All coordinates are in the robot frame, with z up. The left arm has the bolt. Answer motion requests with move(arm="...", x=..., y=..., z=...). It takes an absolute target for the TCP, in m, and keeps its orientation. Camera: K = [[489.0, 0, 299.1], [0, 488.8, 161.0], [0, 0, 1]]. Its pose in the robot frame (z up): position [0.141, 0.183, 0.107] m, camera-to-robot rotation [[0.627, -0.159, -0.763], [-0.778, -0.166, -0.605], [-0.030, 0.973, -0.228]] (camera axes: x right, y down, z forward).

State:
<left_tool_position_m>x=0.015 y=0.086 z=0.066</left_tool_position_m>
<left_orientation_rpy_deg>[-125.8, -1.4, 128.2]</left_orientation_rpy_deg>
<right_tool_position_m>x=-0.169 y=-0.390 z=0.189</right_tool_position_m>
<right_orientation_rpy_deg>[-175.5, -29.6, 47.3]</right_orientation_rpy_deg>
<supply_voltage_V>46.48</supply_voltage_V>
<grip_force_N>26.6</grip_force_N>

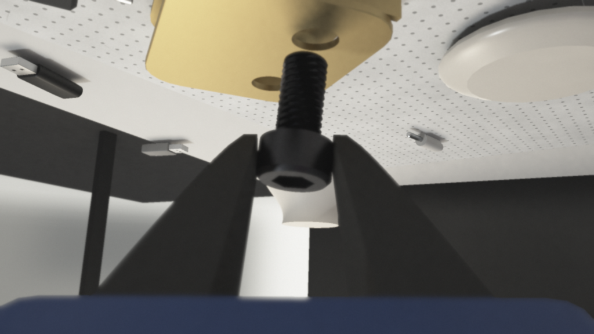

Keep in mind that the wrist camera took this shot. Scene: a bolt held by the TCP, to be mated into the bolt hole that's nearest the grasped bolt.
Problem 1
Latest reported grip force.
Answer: 26.6 N

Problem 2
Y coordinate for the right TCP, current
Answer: -0.390

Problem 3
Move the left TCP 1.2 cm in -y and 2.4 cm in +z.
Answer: move(arm="left", x=0.015, y=0.074, z=0.090)
